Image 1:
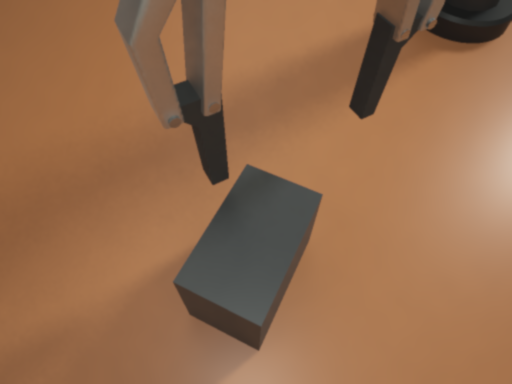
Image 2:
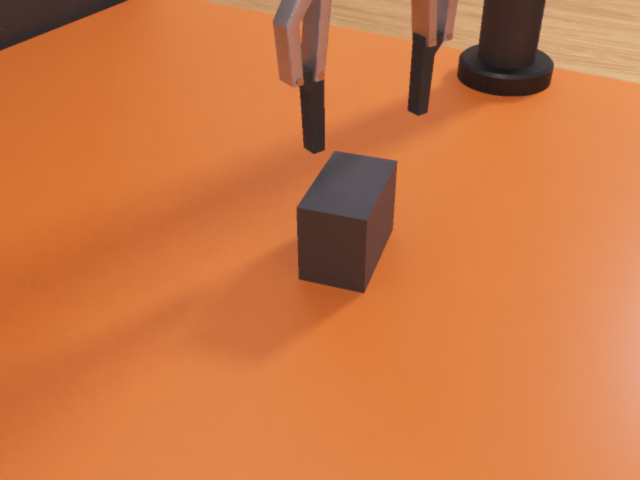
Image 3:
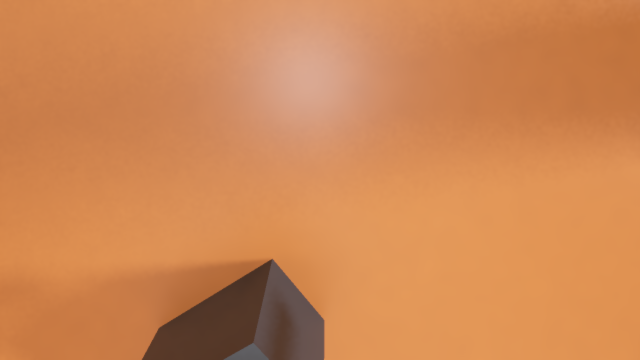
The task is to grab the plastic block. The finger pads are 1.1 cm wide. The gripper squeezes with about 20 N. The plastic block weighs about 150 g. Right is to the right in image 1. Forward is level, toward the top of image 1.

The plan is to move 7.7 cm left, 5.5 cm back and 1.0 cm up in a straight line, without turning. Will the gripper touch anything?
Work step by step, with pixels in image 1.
Path of the gripper's tip: [293, 139] to [115, 224]
Height above the table: 6.4 cm to 7.4 cm
Nothing is in the way.
Answer: No
